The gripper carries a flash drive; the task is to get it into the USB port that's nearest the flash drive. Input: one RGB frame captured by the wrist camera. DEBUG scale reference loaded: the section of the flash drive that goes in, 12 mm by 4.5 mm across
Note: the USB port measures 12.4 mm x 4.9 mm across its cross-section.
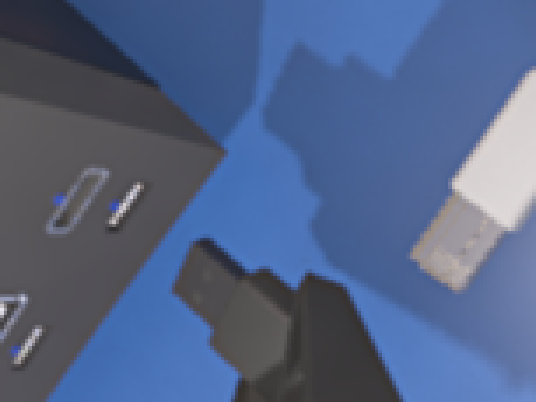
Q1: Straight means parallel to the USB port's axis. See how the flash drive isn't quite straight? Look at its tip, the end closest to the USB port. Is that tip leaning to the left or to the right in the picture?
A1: Left

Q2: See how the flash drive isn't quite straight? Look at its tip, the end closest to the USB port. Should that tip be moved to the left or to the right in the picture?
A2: Right

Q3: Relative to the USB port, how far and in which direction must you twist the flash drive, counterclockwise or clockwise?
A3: Twist it 20° clockwise.
